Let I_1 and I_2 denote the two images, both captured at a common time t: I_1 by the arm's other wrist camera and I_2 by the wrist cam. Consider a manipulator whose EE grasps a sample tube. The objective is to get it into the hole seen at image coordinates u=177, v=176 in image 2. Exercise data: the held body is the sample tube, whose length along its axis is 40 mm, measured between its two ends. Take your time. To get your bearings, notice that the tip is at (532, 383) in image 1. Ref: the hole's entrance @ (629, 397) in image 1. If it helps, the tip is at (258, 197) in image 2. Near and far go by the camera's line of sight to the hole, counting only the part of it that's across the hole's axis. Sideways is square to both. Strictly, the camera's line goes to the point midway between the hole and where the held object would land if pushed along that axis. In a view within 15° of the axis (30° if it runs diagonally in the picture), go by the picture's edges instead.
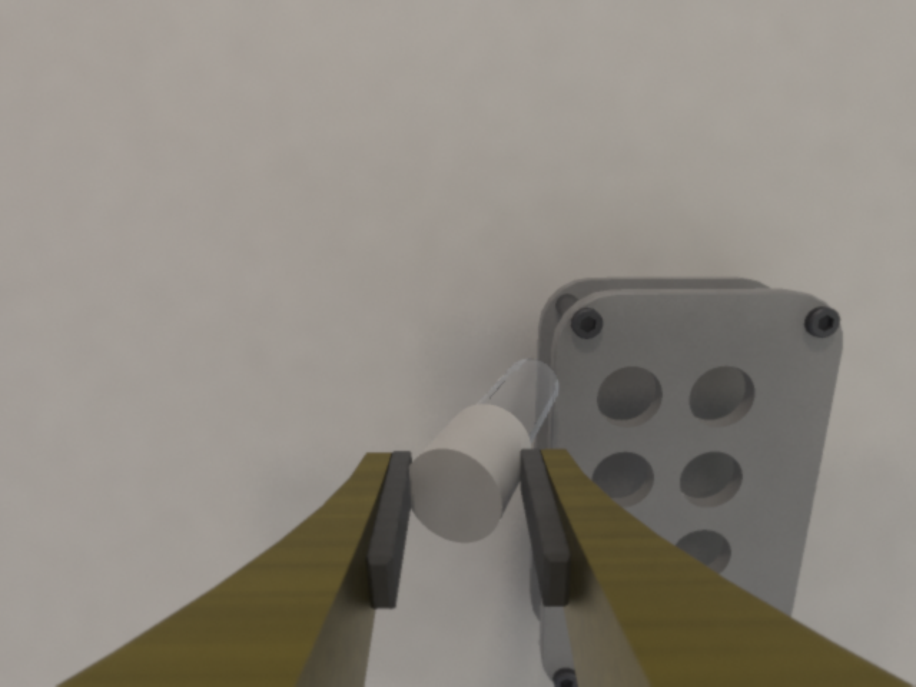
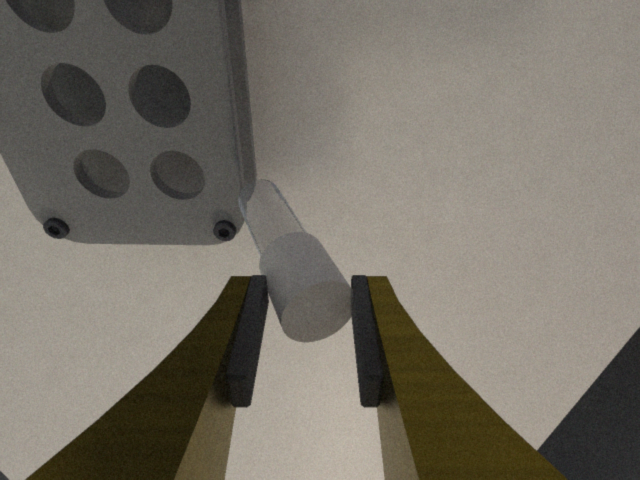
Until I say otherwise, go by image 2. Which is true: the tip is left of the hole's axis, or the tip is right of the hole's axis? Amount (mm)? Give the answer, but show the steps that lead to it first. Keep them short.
Tip at (258, 197), hole at (177, 176)
Gap along the axis ≈ 2.6 mm
Pushed straight in, it lands at (260, 192)
Its miss has a component of 81.0 px right
Scale that way ≈ 4.45 px/mm
Offset = 81.0 / 4.45 = 18.2 mm
Answer: 18.2 mm right
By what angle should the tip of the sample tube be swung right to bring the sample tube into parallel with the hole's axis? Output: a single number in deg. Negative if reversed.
17
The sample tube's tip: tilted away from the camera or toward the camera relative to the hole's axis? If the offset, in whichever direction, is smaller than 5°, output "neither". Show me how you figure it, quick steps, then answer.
Tip at (258, 197)
30 mm back along its center line: (299, 274)
If it were straight, that would be at (233, 284)
The difference has a component of 28.1 px toward the camera
At about 4.69 px/mm, that's 28.1 / 4.69 = 6.0 mm
Its tail end leans asin(6.0 / 30) = 12° that way, so its tip points away from the camera
Answer: away
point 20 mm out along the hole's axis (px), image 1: (671, 444)
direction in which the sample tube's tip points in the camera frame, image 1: [0.36, -0.26, 0.89]
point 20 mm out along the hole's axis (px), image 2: (143, 222)
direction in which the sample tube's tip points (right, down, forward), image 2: [-0.36, -0.53, 0.77]
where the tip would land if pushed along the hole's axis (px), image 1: (530, 378)
